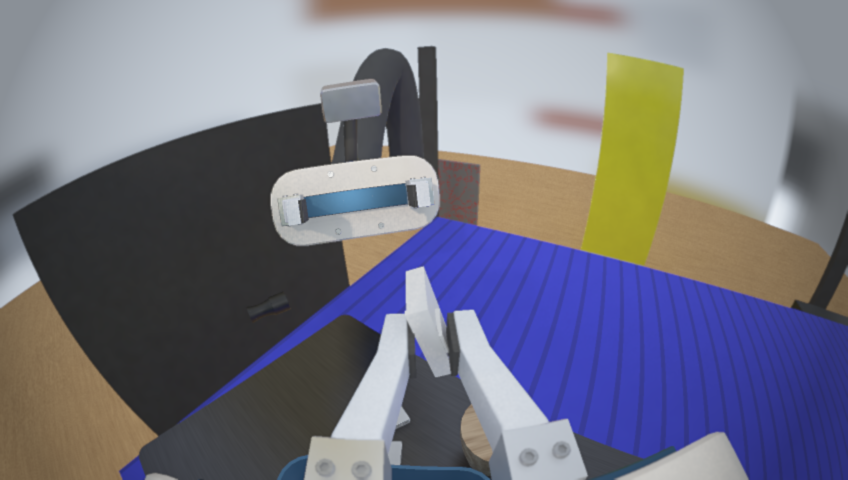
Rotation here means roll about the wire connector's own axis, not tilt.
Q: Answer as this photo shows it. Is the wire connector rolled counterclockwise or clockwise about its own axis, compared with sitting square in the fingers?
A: Counterclockwise
